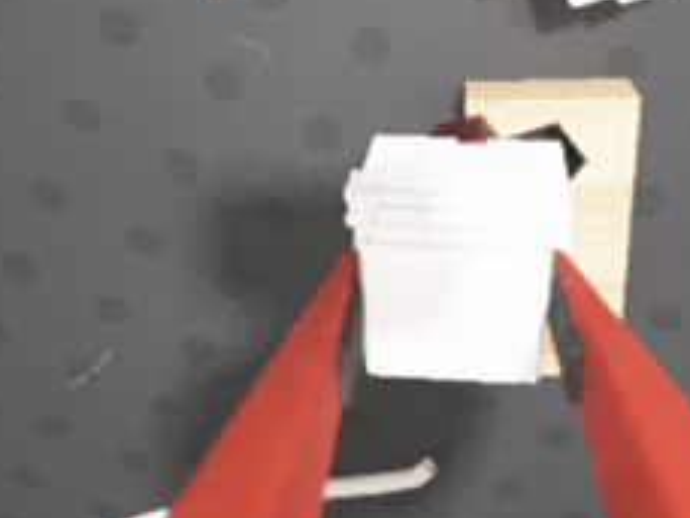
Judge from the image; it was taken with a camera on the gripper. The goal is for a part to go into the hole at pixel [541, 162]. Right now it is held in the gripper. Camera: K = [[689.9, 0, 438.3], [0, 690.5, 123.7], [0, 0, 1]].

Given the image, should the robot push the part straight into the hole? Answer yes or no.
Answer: No. Swing the part's tail end 3° to the right, pivoting on its tip. Turn it 2° anticlockwise, as seen from its tail end. Move the part 17.2 mm to the right and 6.9 mm away from the viewer. Then slide it straight in.
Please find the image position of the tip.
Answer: (468, 146)
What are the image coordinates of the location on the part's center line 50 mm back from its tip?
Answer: (457, 267)
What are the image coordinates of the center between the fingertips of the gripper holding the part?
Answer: (454, 266)
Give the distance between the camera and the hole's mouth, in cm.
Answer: 17.2 cm
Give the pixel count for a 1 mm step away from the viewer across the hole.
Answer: 3.6
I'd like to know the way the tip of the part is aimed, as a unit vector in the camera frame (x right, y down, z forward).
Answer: [0.08, -0.40, 0.91]
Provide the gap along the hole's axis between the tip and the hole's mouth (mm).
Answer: 0.5 mm
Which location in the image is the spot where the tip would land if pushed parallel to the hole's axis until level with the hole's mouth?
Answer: (468, 146)
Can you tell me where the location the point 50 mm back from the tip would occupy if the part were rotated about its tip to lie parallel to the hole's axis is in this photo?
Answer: (471, 267)
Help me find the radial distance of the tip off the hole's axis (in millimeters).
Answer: 18.5 mm
